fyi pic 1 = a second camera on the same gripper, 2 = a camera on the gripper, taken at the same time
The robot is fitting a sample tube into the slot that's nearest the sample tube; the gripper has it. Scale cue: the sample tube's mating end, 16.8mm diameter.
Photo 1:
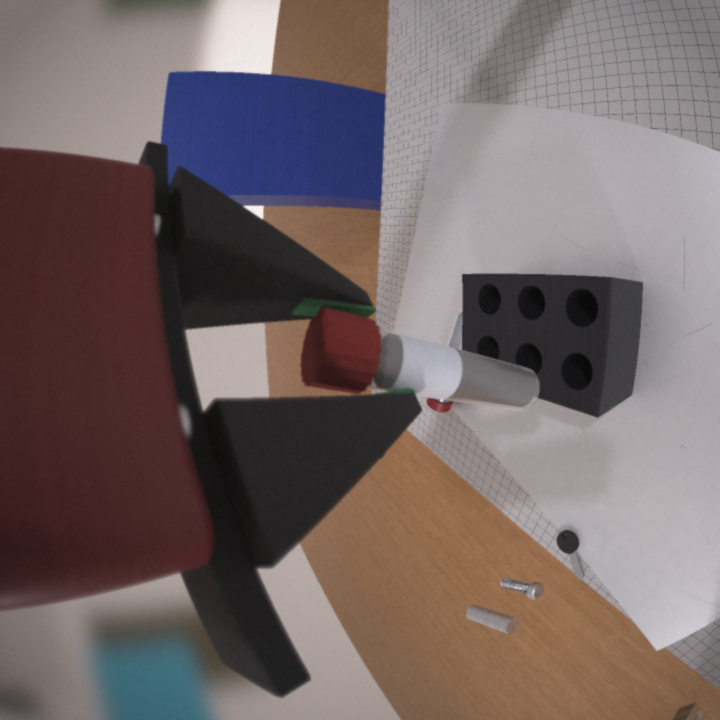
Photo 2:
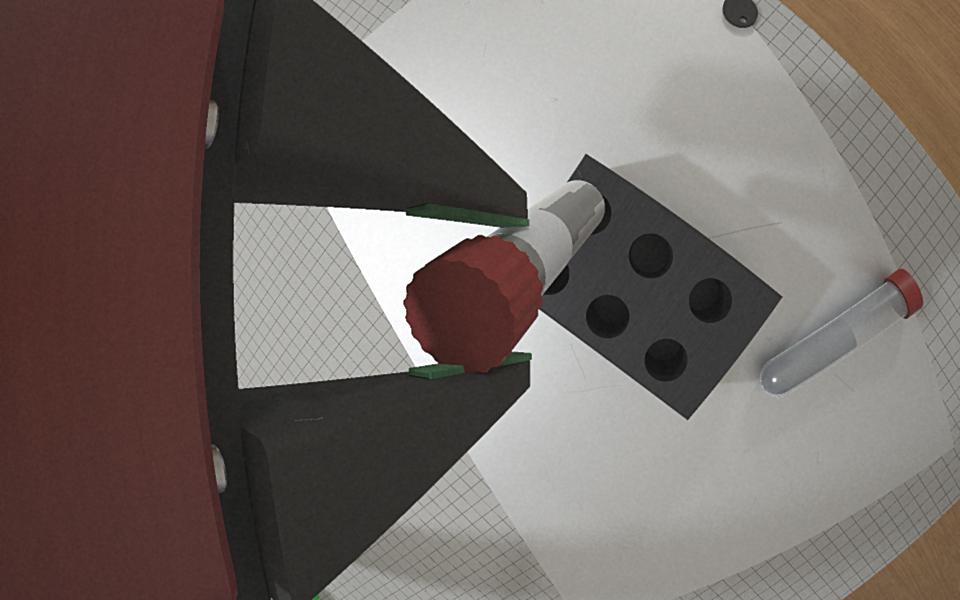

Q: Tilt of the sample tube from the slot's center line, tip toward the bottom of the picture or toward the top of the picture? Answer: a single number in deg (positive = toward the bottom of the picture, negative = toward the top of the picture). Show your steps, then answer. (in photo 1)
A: Tip at [523, 389]
50 mm back along its center line: [425, 368]
If it were straight, that would be at [424, 418]
The difference has a component of 47.6 px toward the top of the picture
At about 3.27 px/mm, that's 47.6 / 3.27 = 14.6 mm
Its tail end leans asin(14.6 / 50) = 17° that way, so its tip points toward the bottom of the picture
So: 17
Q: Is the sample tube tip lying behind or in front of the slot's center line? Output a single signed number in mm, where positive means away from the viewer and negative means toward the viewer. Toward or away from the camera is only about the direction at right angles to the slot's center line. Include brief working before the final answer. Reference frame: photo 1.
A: Tip at [523, 389], slot at [576, 371]
Gap along the axis ≈ 42.8 mm
Pushed straight in, it lands at [574, 372]
Its miss has a component of 2.6 px away from the viewer
Scale that way ≈ 1.72 px/mm
Offset = 2.6 / 1.72 = 1.5 mm
So: 1.5
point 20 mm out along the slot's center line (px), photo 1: [556, 378]
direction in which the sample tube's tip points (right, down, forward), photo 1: [0.89, 0.18, 0.42]
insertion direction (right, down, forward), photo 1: [0.89, -0.13, 0.43]
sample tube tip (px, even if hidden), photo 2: [579, 205]
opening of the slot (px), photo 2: [589, 212]
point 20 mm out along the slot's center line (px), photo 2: [583, 209]
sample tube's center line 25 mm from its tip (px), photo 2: [558, 225]
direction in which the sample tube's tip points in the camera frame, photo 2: [0.41, -0.39, 0.82]
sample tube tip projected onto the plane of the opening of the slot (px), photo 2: [593, 213]
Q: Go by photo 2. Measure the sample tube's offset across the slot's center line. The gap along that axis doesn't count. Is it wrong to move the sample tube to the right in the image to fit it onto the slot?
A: Yes
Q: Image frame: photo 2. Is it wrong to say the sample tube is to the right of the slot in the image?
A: No
